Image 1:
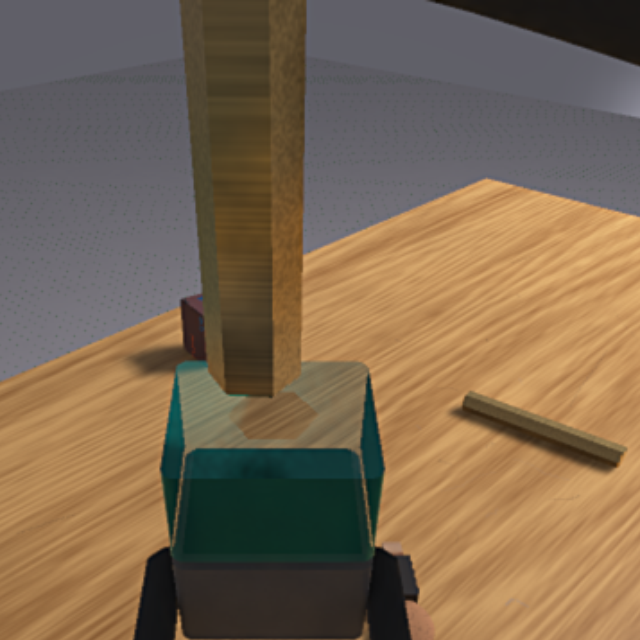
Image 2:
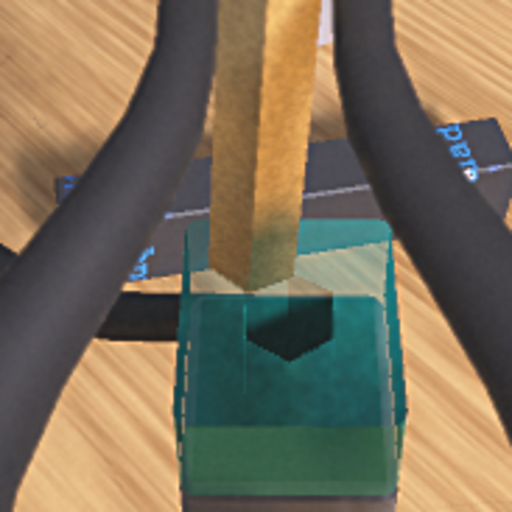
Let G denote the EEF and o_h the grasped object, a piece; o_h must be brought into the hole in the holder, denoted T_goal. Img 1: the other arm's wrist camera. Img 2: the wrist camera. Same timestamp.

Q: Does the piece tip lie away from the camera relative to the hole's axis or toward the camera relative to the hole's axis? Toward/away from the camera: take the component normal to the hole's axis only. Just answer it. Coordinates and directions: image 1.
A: Toward
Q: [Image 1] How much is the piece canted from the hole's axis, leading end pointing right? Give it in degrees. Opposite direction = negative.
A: 1
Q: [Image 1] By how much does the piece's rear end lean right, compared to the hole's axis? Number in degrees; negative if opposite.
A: -1
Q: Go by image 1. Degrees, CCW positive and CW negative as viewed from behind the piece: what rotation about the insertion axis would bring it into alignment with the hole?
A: 5°
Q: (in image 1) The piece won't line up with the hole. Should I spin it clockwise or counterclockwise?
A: Spin it 5° counterclockwise.
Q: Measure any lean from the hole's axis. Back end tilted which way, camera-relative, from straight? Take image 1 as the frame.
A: Away from the camera.
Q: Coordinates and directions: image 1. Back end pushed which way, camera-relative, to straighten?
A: Toward the camera.
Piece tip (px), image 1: (254, 378)
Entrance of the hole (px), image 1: (272, 414)
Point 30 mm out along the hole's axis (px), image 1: (272, 103)
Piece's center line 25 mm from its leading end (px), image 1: (245, 86)
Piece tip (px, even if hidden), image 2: (253, 255)
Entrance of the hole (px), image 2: (289, 314)
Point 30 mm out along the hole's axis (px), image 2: (292, 94)
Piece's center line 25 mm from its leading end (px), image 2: (267, 60)
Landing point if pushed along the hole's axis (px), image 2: (254, 298)
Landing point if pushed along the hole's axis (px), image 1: (255, 433)
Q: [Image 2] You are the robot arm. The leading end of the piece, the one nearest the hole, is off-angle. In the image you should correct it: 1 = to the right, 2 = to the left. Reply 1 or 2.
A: 1
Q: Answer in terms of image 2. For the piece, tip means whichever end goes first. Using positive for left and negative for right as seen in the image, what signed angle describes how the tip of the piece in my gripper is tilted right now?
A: 3°
